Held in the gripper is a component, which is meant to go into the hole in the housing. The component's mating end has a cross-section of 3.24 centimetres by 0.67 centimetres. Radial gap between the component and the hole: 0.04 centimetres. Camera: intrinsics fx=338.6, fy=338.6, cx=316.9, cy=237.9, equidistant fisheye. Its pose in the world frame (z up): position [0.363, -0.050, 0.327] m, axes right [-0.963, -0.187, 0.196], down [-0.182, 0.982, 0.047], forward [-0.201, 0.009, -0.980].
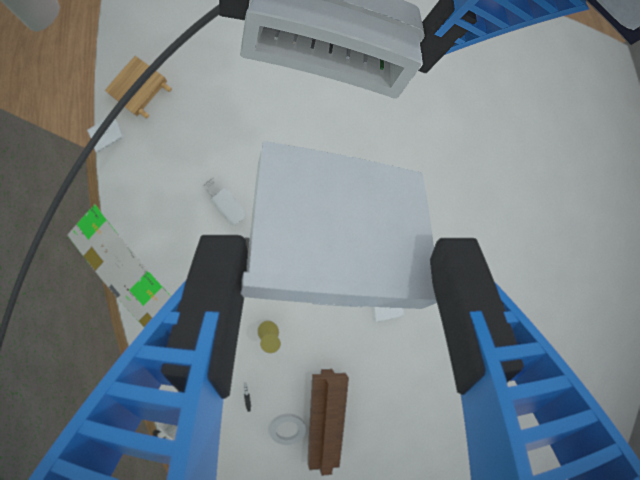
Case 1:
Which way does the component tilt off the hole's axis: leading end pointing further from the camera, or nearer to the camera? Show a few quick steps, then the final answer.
Leading end at (342, 165)
20 mm back along its center line: (345, 261)
If it were straight, that would be at (334, 263)
The difference has a component of 2.3 px nearer to the camera
At about 1.66 px/mm, that's 2.3 / 1.66 = 1.4 mm
Its rear end leans asin(1.4 / 20) = 4° that way, so its leading end points further from the camera
Final answer: further
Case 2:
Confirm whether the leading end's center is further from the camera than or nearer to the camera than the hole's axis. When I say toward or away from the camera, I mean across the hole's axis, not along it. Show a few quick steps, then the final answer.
Leading end at (342, 165), hole at (329, 56)
Gap along the axis ≈ 25.0 mm
Pushed straight in, it lands at (349, 78)
Its miss has a component of 20.0 px further from the camera
Scale that way ≈ 3.16 px/mm
Offset = 20.0 / 3.16 = 6.3 mm
Final answer: further
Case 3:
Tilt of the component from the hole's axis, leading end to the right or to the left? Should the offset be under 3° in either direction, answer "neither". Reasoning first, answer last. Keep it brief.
Leading end at (342, 165)
20 mm back along its center line: (345, 261)
If it were straight, that would be at (334, 263)
The difference has a component of 11.1 px to the right
At about 5.84 px/mm, that's 11.1 / 5.84 = 1.9 mm
Its rear end leans asin(1.9 / 20) = 5° that way, so its leading end points to the left
Final answer: left
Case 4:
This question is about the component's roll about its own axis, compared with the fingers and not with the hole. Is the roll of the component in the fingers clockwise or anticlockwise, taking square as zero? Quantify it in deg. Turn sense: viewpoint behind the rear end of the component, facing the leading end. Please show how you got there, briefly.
Across its leading end, its midline runs from (260, 151) to (414, 180)
Square in the fingers, that would run from (260, 164) to (422, 168)
So it's rolled about 16° clockwise
Final answer: 16° clockwise
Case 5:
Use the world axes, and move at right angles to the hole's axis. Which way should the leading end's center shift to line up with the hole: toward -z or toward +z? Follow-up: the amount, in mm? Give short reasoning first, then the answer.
Move to the right ≈ -5.1 mm, along [-0.97, -0.08, 0.21]
Move further from the camera ≈ -6.3 mm, along [-0.23, 0.35, -0.91]
z: -5.1 × 0.21 + -6.3 × -0.91 = 4.7 mm
Final answer: 4.7 mm +z
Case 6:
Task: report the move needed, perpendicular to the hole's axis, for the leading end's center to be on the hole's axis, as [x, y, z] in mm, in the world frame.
[6.4, -1.8, 4.7]
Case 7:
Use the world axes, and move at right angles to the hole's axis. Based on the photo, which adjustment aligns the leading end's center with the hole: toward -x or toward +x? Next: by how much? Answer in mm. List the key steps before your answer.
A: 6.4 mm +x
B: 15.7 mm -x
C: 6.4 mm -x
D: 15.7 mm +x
Move to the right ≈ -5.1 mm, along [-0.97, -0.08, 0.21]
Move further from the camera ≈ -6.3 mm, along [-0.23, 0.35, -0.91]
x: -5.1 × -0.97 + -6.3 × -0.23 = 6.4 mm
Final answer: A
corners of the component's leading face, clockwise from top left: (263, 139), (422, 171), (406, 187), (258, 161)
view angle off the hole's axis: 39°
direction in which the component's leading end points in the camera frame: [0.01, -0.92, 0.40]
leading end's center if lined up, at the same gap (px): (318, 143)
